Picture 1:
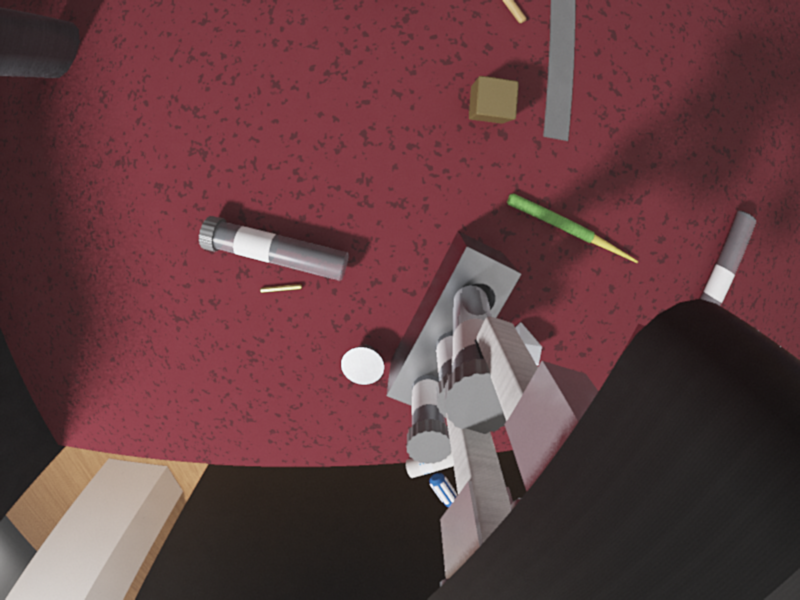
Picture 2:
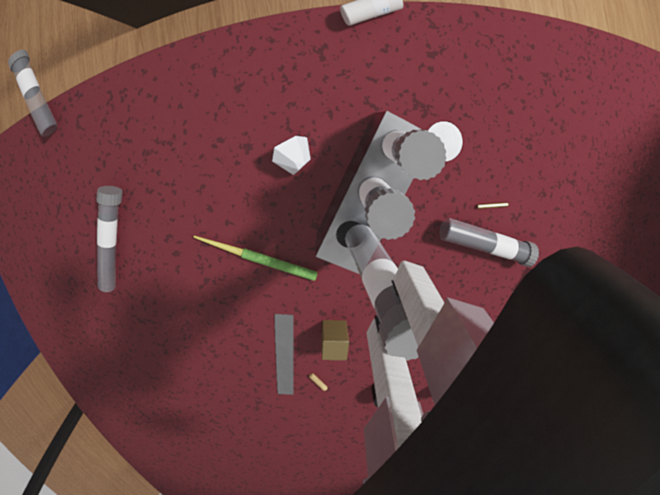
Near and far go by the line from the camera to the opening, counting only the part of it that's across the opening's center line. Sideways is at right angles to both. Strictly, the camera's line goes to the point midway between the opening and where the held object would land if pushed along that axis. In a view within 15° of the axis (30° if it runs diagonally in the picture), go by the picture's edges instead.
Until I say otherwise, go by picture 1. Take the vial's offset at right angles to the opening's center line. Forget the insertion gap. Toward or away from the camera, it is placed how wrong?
Too much toward the camera
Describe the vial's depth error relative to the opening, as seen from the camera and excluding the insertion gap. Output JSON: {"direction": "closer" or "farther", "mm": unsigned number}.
{"direction": "closer", "mm": 2.8}
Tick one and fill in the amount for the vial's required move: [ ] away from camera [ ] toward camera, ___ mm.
Away from camera, 2.8 mm
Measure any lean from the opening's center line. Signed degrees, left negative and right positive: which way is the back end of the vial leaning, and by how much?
-4.2°
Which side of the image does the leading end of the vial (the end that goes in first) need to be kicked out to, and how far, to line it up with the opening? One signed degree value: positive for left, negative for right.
4.2°
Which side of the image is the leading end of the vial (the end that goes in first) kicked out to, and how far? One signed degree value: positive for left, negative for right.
-4.2°
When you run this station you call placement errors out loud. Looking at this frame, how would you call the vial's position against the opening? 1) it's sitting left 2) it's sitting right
1
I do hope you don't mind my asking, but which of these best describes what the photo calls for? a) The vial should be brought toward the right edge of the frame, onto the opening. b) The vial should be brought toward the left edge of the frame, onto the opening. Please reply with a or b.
a
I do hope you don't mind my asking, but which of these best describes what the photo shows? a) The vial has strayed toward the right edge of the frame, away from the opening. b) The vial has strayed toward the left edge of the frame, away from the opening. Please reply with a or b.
b
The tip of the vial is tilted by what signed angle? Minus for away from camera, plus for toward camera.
-4.3°
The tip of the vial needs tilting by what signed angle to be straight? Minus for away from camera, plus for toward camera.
+4.3°
